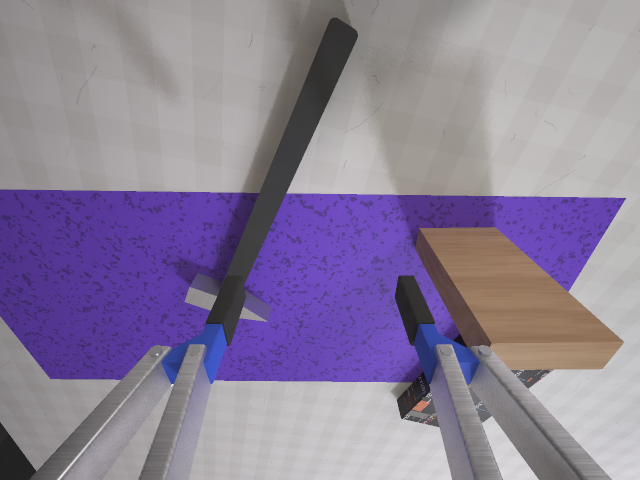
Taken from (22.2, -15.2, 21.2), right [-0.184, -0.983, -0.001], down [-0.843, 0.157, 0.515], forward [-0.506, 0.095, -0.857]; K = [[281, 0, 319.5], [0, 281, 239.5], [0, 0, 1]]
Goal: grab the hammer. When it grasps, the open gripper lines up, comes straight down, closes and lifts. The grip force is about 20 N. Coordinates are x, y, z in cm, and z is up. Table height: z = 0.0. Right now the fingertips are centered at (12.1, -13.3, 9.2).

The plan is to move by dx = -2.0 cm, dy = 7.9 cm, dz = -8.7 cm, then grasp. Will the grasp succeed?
Yes

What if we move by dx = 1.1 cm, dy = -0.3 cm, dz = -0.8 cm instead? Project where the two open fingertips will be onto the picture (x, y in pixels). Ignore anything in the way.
(246, 262) and (397, 261)

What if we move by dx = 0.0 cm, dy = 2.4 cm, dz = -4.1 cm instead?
(224, 252) and (346, 252)
